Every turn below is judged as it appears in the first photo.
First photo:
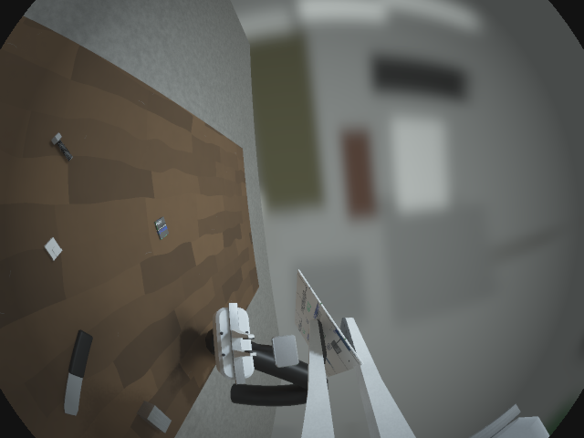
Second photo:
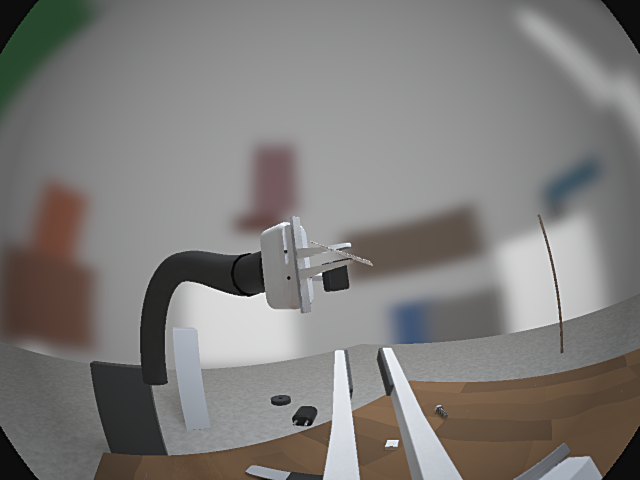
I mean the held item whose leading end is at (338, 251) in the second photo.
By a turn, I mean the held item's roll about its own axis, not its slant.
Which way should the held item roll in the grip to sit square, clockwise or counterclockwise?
clockwise
